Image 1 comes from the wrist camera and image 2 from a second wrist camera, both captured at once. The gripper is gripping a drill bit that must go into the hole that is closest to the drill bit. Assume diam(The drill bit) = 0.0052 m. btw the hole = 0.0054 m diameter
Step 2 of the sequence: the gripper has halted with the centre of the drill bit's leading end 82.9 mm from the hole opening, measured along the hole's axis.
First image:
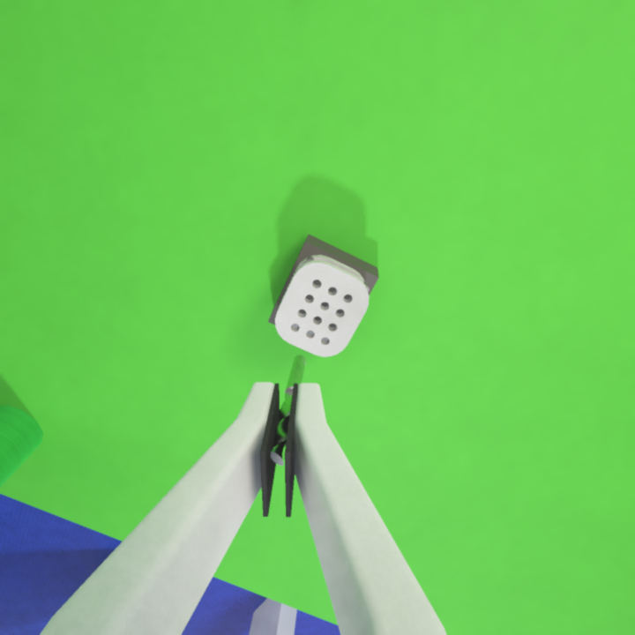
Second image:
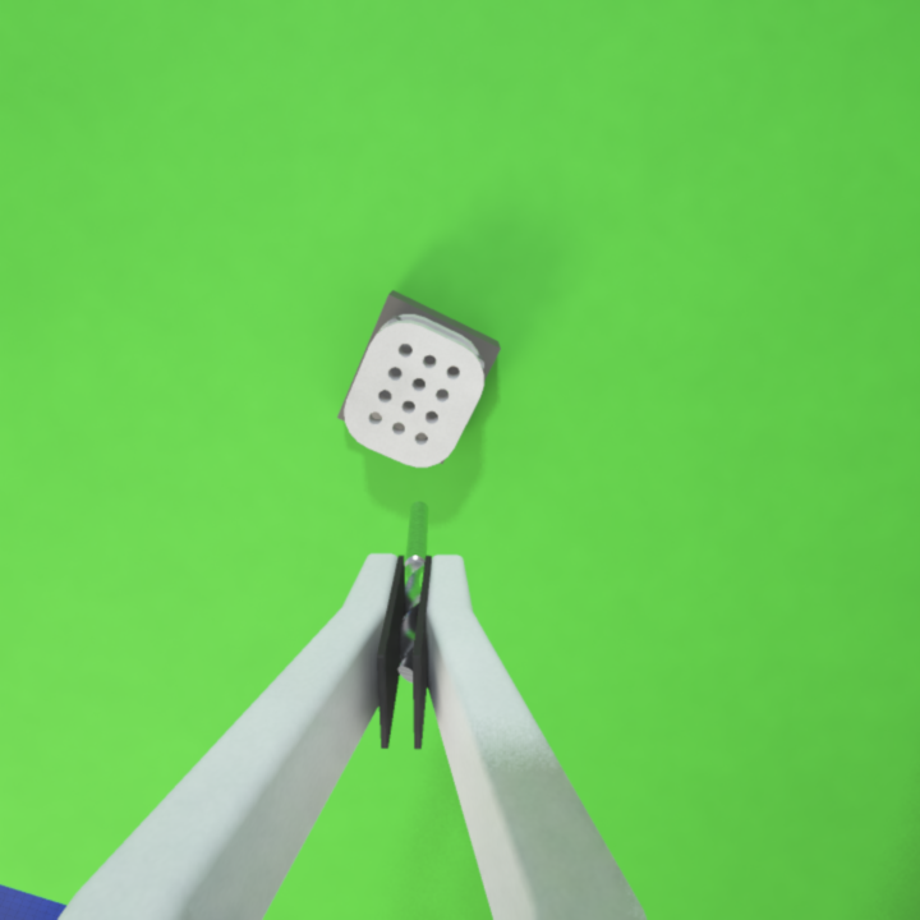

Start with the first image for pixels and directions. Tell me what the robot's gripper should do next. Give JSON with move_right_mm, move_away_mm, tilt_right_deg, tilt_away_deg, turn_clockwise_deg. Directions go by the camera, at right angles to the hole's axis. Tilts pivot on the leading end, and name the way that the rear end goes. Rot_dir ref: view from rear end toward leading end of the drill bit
{"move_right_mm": 0.0, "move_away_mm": -0.1, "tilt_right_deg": 2, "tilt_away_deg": 2, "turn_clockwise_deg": 0}
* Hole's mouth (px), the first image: (309, 299)
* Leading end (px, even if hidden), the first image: (300, 360)
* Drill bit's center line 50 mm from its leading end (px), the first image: (283, 430)
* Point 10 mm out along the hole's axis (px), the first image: (308, 304)
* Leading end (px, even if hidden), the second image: (419, 508)
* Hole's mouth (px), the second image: (431, 417)
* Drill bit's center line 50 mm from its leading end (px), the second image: (411, 627)
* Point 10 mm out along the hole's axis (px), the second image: (430, 425)
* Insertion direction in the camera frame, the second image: [-0.01, -0.38, 0.92]
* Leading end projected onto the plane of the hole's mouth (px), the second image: (431, 417)
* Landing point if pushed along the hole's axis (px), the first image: (309, 299)
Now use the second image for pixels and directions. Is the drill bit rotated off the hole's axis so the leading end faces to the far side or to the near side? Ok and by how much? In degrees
Near side, 1.7°
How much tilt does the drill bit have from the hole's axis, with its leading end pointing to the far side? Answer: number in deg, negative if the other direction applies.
-1.7
